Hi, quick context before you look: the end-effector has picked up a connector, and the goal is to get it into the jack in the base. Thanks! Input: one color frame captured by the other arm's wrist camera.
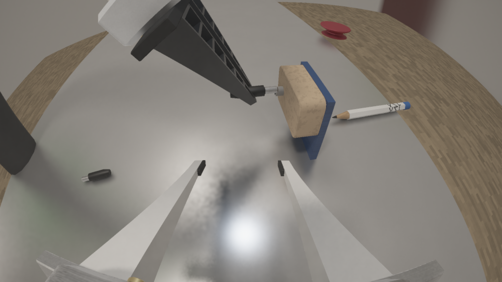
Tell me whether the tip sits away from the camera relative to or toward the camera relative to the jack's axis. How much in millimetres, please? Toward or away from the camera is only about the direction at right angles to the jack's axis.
Can't tell exactly from this view: probably between 29.0 mm toward and 13.0 mm toward. I'd look again from closer, or from another side.

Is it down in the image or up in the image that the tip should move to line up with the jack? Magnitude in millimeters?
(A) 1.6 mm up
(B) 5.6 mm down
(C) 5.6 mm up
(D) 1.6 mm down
D

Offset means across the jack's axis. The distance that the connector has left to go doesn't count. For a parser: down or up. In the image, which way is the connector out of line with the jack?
up

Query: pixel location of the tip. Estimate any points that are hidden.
[277, 89]

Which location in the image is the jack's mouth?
[275, 91]

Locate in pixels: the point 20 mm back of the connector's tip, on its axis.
[252, 91]

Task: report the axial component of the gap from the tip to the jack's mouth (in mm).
1.4

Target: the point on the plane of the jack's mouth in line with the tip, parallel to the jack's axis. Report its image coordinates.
[279, 89]

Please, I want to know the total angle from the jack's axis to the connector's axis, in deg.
1
